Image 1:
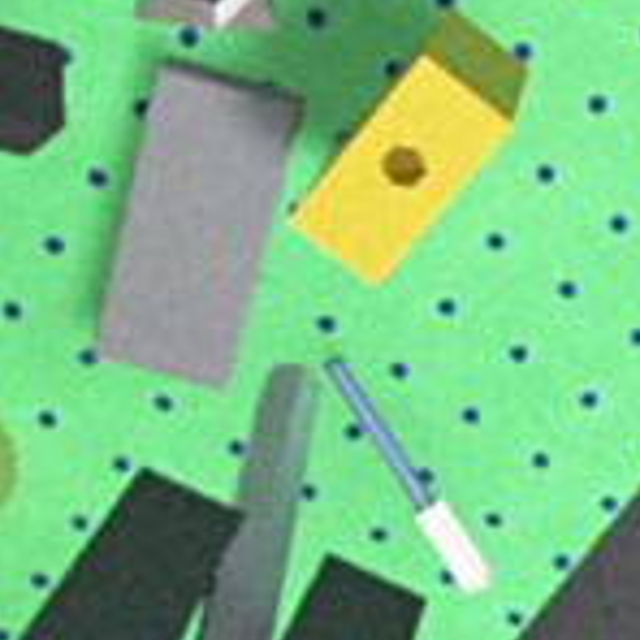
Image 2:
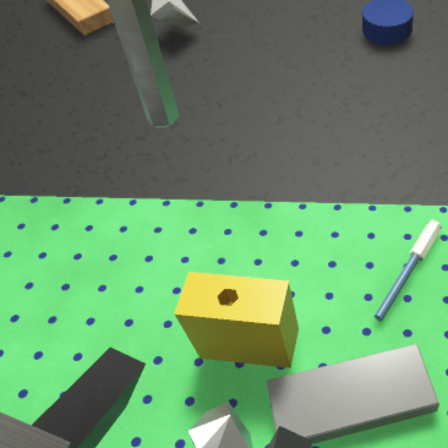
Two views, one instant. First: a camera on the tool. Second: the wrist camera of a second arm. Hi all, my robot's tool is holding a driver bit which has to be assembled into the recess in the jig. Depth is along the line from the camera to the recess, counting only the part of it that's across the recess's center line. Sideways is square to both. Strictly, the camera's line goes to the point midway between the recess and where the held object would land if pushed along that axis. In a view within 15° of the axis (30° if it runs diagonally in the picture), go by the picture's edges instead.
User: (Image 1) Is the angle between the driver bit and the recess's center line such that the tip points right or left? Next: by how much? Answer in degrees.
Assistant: Left, 7.0°
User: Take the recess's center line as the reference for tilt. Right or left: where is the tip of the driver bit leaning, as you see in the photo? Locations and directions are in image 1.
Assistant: left
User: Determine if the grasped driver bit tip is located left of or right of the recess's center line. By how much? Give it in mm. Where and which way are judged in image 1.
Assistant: Left, 0.3 mm
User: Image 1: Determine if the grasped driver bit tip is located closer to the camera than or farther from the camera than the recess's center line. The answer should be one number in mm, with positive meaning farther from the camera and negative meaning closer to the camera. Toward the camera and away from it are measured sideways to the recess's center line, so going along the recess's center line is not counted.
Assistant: 2.0
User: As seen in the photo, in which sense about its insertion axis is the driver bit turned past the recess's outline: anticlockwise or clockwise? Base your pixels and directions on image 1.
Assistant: anticlockwise
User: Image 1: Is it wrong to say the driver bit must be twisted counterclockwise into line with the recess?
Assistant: Yes
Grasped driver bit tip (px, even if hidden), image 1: (292, 385)
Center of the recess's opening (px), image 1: (403, 166)
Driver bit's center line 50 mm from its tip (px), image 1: (238, 621)
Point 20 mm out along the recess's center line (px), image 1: (385, 203)
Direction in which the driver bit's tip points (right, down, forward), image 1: [-0.10, -0.42, 0.90]
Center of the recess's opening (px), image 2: (227, 297)
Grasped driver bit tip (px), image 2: (163, 119)
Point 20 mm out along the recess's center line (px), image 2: (216, 268)
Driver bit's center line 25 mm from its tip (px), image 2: (133, 23)
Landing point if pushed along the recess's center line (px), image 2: (232, 297)
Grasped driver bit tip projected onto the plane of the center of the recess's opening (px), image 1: (397, 174)
